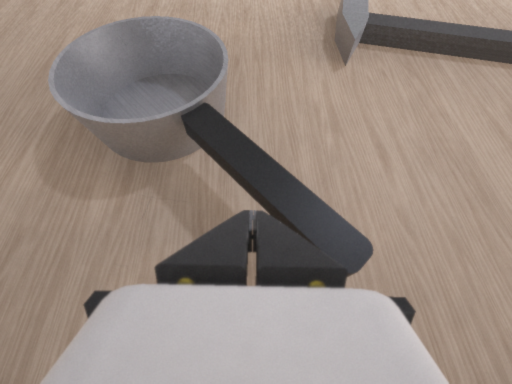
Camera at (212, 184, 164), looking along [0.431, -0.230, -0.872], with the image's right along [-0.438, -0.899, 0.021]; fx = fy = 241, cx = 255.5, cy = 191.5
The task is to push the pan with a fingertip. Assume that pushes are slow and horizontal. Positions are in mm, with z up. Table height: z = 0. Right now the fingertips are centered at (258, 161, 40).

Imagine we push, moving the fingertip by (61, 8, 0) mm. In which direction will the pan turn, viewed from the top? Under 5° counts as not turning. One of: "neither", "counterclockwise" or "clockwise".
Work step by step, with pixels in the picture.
The push goes from (252, 220) to (200, 146).
In the picture, it goes mostly up.
The center of mass is at (163, 102). Projected to the push's height, it's at (155, 81).
The push's line passes through the center of mass.
Pushing up, through the center of mass, slides it with almost no turn.
Answer: neither
